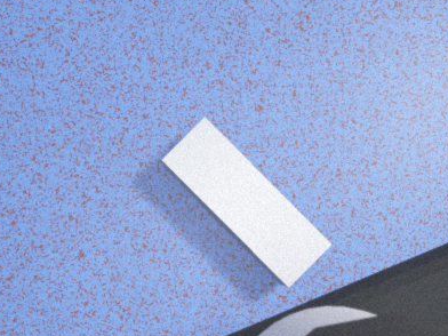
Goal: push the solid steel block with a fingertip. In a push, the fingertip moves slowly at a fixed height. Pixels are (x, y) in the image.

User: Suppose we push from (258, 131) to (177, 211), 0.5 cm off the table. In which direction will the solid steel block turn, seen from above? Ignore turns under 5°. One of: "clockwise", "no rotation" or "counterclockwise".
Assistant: counterclockwise
